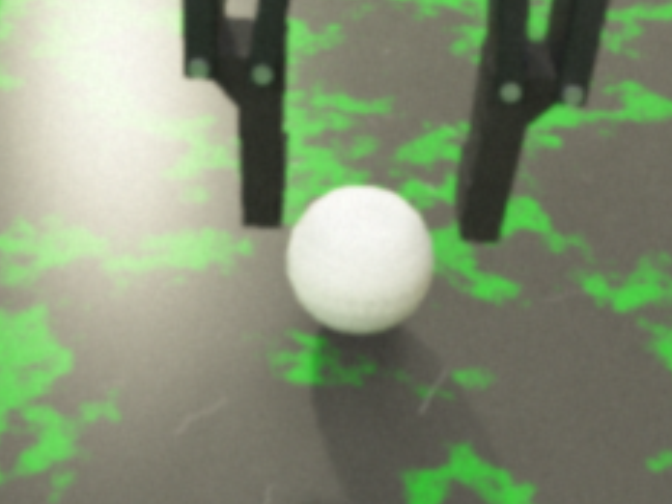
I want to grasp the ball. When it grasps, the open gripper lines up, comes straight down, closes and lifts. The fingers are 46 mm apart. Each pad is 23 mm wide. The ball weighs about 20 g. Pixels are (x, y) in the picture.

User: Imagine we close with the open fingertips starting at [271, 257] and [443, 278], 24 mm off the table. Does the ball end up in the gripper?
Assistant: Yes.
